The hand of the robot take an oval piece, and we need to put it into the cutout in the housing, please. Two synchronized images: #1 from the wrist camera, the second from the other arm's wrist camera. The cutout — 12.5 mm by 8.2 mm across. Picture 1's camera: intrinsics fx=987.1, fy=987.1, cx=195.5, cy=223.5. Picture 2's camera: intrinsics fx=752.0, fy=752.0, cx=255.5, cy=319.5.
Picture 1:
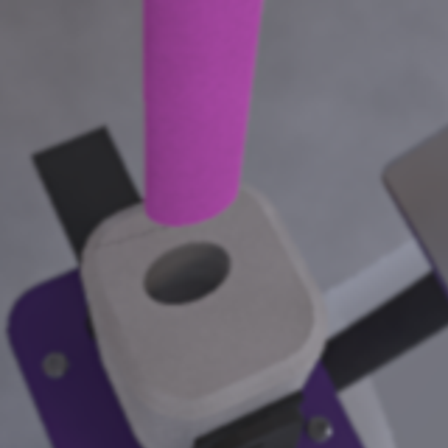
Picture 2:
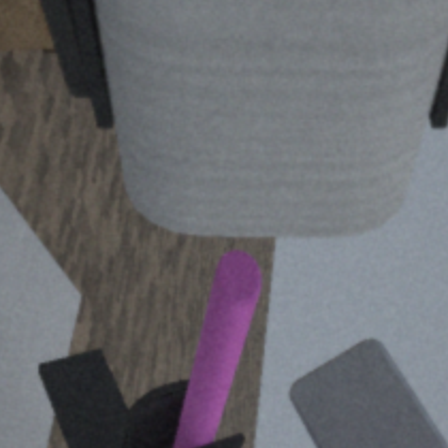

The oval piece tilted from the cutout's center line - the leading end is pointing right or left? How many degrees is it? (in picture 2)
right, 10.0°
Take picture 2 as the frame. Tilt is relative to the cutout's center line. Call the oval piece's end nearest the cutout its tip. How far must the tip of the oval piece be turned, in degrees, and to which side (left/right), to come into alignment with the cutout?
10.0 degrees, left
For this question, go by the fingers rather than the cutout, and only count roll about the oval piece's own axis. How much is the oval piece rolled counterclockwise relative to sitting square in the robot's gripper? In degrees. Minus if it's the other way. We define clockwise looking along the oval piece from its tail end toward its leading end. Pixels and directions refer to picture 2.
26.6
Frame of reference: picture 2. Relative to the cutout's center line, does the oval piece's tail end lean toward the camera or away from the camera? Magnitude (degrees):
toward, 5.7°
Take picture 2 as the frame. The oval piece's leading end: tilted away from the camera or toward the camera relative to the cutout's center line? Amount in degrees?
away, 5.7°
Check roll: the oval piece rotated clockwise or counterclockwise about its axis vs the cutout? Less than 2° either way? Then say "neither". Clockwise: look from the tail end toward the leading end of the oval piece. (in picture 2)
neither
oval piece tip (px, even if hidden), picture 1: (191, 200)
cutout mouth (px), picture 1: (187, 273)
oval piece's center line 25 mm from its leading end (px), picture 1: (201, 41)
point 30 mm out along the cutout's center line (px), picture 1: (192, 178)
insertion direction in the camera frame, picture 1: [-0.03, 0.38, 0.92]
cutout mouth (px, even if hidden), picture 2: (241, 147)
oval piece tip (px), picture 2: (239, 274)
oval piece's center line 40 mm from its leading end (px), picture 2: (198, 422)
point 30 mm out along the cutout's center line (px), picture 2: (239, 298)
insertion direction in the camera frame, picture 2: [0.03, -0.57, -0.82]
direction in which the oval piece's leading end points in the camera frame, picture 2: [0.20, -0.63, -0.75]
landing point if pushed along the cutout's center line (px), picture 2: (241, 147)
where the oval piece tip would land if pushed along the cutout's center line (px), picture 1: (187, 272)
